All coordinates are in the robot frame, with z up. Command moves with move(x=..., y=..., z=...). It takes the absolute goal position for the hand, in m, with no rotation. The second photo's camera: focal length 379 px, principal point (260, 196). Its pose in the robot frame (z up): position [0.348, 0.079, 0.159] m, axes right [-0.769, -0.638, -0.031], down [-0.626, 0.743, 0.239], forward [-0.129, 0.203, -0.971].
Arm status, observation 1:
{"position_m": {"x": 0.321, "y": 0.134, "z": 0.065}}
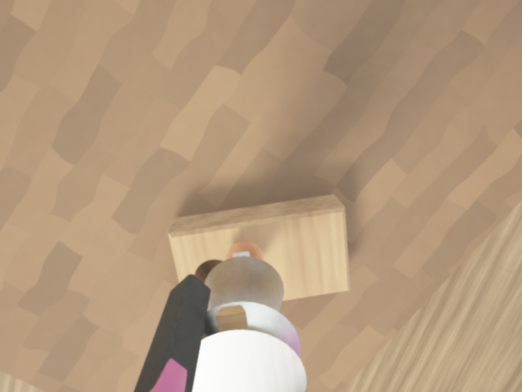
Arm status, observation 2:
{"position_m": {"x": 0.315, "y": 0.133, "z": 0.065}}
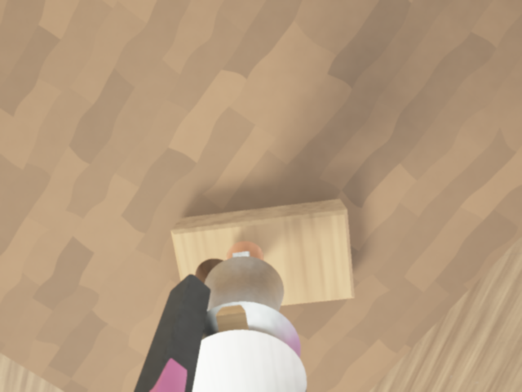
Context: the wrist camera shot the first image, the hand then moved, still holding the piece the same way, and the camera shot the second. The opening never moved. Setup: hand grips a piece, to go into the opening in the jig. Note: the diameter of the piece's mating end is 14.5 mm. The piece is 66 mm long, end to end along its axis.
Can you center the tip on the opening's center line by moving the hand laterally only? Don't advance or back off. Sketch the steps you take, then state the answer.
Now at {"x": 0.315, "y": 0.133, "z": 0.065}
Move by {"x": 0.003, "y": 0.016, "z": 0.000}
x: 0.315 + 0.003 = 0.318
y: 0.133 + 0.016 = 0.149
z: 0.065 + 0.000 = 0.065
So: move(x=0.318, y=0.149, z=0.065)
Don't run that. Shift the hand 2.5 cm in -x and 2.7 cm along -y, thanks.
move(x=0.290, y=0.106, z=0.065)
